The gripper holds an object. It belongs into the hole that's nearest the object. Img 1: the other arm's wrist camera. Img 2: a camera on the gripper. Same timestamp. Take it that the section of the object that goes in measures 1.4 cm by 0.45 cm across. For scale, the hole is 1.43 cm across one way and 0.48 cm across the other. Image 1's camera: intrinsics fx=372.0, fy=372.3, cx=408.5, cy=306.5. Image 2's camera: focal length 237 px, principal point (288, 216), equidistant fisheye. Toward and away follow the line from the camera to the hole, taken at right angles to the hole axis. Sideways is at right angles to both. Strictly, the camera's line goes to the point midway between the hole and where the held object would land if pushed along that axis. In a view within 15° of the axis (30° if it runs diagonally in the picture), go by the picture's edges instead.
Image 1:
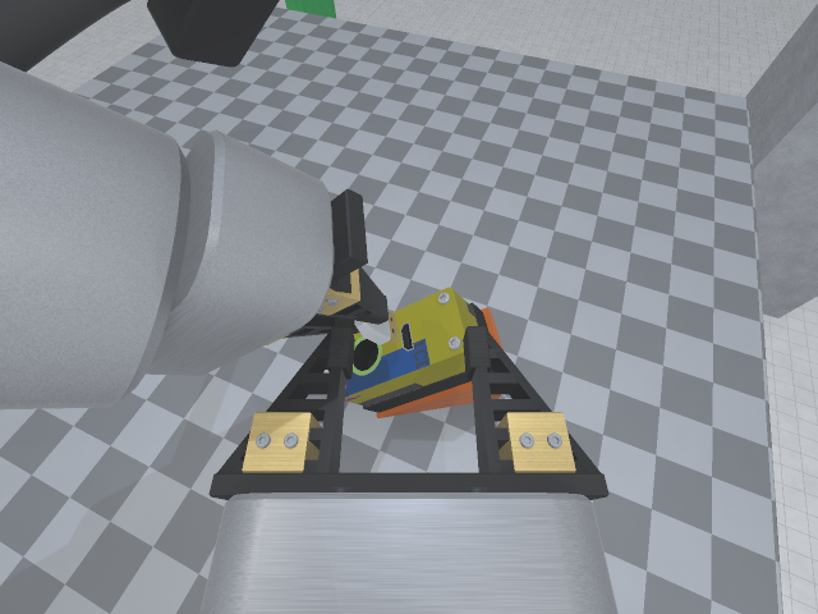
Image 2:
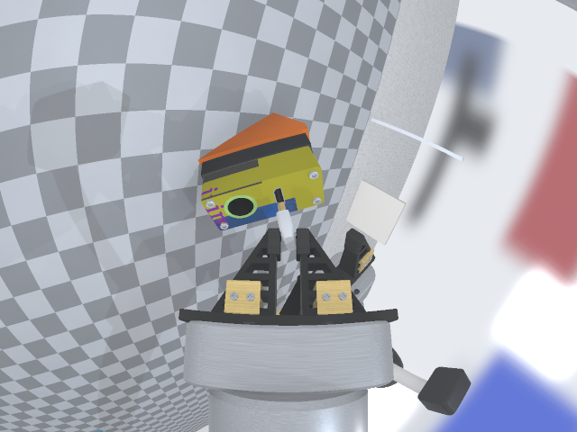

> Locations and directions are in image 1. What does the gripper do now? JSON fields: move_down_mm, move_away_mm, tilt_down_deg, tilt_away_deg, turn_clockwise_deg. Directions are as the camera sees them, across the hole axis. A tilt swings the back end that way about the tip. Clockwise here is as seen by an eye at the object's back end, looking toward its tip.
{"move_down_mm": 0.0, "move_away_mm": 0.0, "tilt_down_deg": 0, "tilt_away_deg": 0, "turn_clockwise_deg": 0}
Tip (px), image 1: (393, 329)
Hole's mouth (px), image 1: (406, 337)
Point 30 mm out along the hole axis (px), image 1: (370, 316)
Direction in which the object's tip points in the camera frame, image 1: [0.54, 0.36, 0.76]
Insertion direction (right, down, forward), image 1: [0.53, 0.36, 0.77]
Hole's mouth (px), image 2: (279, 196)
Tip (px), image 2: (282, 209)
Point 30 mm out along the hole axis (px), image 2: (288, 232)
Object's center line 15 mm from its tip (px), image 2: (286, 228)
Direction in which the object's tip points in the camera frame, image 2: [-0.19, -0.75, 0.63]
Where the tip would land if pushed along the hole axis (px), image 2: (279, 196)
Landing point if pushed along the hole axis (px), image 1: (406, 336)

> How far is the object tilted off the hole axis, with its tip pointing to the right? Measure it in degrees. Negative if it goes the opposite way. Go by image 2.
1

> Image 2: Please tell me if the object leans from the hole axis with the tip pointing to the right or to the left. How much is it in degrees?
1° right
